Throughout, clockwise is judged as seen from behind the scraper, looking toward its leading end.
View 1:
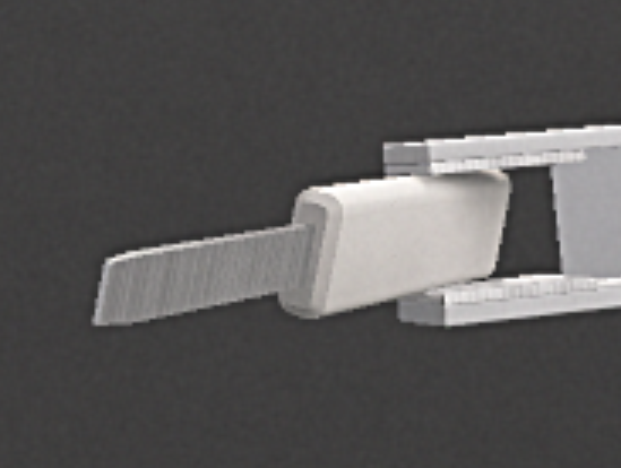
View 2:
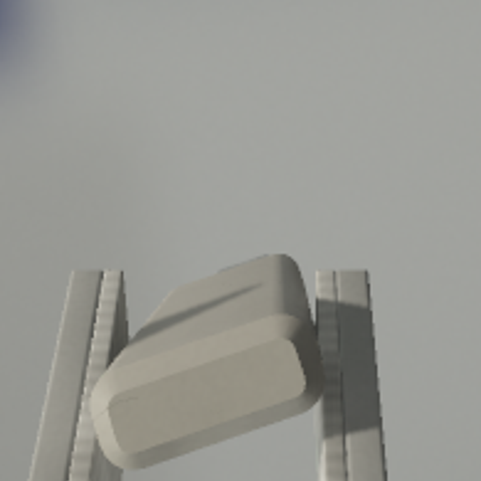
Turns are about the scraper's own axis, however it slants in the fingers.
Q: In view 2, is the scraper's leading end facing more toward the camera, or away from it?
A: Away
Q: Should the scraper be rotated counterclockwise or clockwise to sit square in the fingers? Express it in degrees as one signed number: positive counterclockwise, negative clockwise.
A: -18
